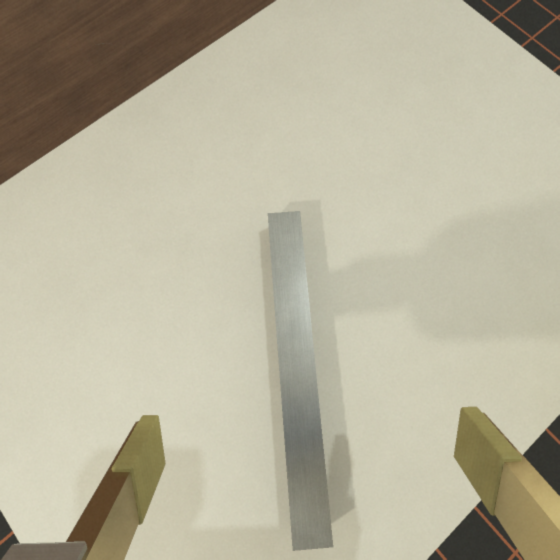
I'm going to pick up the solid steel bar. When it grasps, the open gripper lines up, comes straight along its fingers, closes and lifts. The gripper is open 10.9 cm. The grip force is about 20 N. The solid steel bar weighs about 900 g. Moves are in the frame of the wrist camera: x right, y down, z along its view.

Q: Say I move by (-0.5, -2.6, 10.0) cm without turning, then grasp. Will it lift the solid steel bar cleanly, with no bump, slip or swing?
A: Yes
